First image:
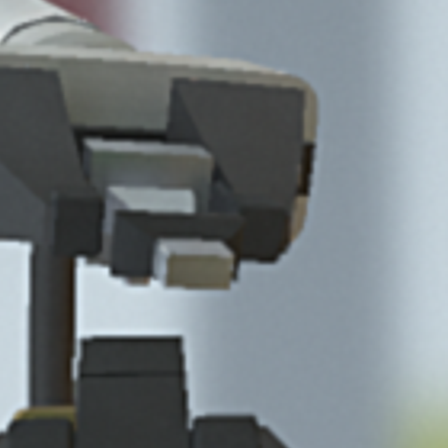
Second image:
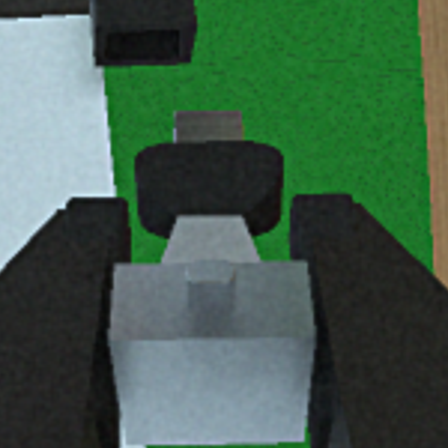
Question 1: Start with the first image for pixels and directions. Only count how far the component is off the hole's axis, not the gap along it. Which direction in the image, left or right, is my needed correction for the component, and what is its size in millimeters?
Left, 9 mm
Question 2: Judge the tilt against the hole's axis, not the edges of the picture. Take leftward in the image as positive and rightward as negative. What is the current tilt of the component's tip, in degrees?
-10°
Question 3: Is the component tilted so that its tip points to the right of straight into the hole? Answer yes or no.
yes
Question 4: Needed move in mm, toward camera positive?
-9 mm
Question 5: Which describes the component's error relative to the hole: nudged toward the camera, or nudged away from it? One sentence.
It's nudged toward the camera.
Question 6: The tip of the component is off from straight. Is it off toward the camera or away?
toward
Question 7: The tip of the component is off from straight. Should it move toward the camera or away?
away
